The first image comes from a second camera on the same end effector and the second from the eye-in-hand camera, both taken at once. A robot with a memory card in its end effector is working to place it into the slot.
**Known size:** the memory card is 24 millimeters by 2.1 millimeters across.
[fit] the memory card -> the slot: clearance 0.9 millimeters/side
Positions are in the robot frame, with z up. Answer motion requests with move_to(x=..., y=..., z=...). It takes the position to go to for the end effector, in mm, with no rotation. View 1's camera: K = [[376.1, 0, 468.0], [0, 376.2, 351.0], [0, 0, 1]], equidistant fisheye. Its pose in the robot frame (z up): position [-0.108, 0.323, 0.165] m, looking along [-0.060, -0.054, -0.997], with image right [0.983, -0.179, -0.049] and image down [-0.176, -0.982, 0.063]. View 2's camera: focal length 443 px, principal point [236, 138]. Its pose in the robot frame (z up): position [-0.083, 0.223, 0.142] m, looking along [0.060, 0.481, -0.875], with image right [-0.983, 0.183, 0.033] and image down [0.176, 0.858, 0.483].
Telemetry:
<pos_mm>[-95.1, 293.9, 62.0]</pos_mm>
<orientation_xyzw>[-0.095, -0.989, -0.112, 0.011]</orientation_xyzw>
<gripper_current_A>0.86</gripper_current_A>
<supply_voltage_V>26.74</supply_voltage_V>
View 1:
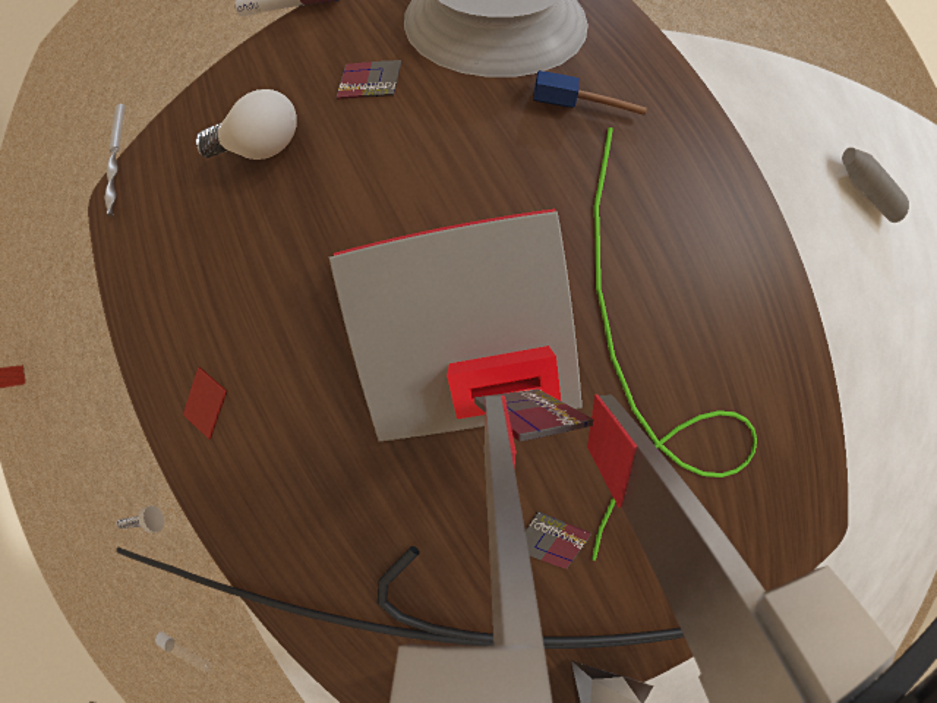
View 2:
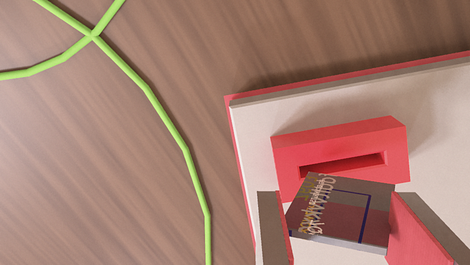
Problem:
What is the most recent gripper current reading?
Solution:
0.86 A
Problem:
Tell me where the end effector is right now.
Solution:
[-95.1, 293.9, 62.0]
